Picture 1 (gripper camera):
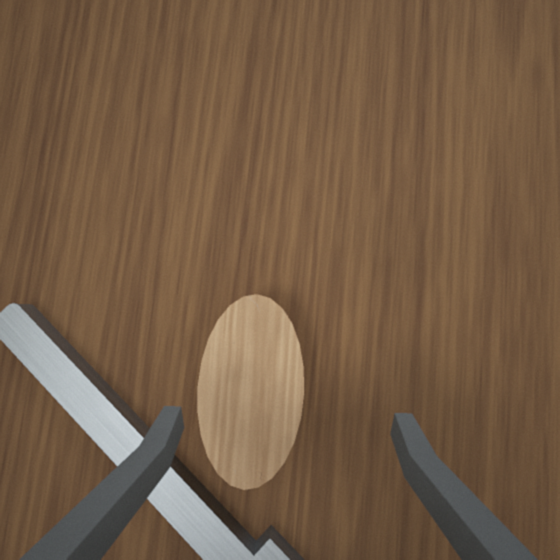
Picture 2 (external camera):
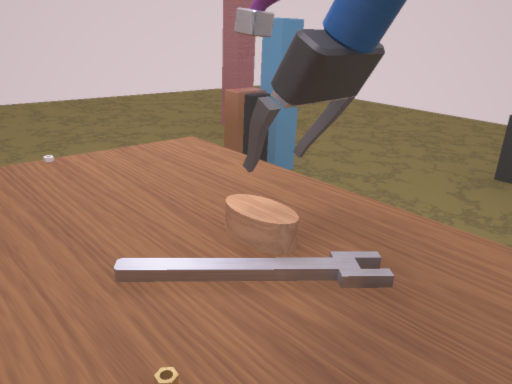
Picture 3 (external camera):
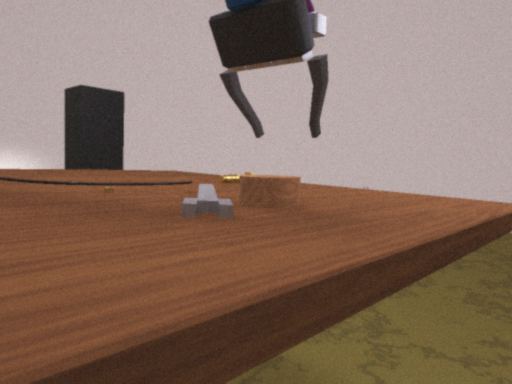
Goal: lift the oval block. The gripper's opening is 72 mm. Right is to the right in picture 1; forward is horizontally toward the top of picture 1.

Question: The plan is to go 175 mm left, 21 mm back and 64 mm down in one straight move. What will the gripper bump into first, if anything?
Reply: Nothing
